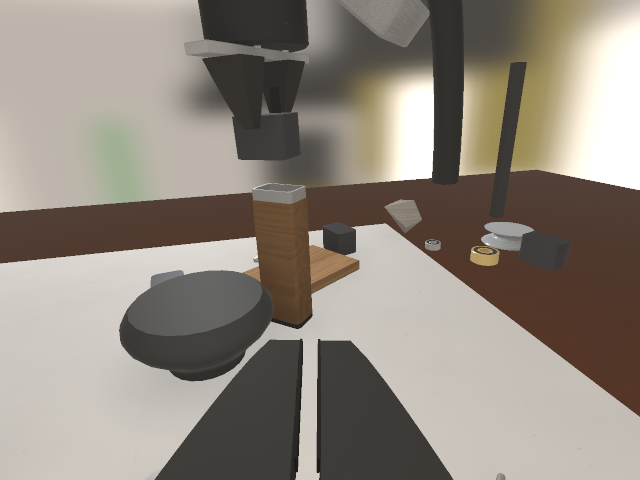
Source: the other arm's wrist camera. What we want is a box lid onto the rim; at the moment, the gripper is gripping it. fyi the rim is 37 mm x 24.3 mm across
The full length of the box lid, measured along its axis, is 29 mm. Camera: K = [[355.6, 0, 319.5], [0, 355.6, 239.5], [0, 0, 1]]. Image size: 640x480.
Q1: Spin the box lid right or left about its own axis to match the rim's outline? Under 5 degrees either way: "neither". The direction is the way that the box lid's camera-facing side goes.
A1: neither
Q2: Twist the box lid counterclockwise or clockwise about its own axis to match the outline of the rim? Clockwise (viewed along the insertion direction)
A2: Clockwise
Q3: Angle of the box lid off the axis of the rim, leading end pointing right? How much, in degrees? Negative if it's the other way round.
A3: +2
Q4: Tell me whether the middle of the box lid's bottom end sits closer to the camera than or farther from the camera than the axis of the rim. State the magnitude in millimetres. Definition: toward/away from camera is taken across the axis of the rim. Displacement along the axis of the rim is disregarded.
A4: Unclear from this view: somewhere between 18.0 mm closer and 2.0 mm closer. I'd look again from closer, or from another side.
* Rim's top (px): (278, 187)
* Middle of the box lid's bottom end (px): (269, 156)
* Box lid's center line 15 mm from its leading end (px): (267, 135)
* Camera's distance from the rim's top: 28.1 cm
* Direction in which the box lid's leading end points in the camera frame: [0.06, 0.92, 0.38]
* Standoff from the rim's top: 24.5 mm
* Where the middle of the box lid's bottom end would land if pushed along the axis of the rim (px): (272, 189)
